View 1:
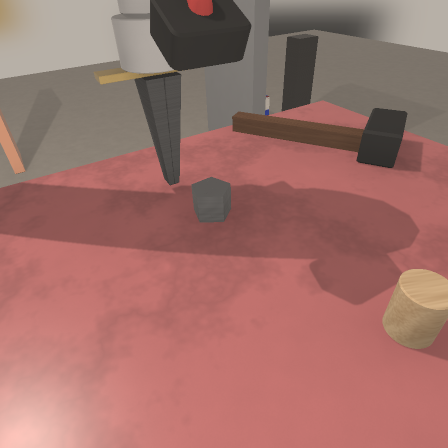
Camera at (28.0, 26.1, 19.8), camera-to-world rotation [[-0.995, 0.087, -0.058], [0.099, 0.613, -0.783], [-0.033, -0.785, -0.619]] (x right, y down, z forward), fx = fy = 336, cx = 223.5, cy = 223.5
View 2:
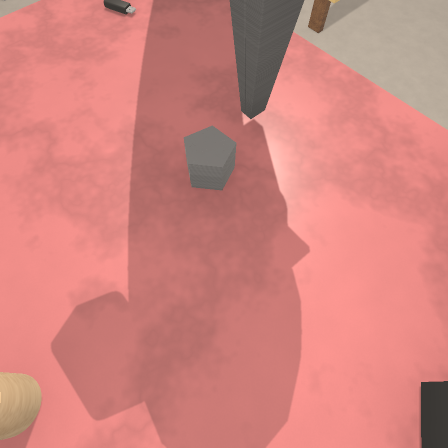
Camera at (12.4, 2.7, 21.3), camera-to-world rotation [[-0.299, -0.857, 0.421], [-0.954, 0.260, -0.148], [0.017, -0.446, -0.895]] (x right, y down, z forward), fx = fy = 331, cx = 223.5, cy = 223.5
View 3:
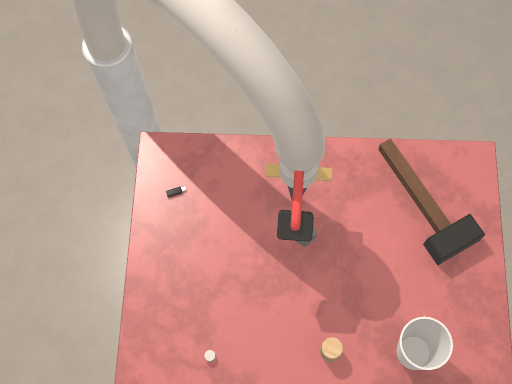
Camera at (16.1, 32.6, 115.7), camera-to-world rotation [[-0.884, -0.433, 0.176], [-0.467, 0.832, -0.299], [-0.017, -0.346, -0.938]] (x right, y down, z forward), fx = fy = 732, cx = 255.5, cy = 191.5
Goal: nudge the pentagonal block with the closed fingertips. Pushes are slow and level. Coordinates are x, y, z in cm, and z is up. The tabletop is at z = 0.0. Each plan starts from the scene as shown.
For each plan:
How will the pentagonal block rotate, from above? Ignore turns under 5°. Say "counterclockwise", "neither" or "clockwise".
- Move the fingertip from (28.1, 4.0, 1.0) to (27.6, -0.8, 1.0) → clockwise
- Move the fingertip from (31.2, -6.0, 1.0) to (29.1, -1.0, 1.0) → counterclockwise
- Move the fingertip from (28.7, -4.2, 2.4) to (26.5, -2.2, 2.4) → clockwise
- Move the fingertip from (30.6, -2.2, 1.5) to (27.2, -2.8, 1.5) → clockwise
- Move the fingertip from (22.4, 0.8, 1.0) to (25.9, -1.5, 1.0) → counterclockwise
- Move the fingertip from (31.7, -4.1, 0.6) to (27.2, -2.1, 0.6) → clockwise
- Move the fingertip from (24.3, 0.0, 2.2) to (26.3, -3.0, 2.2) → counterclockwise
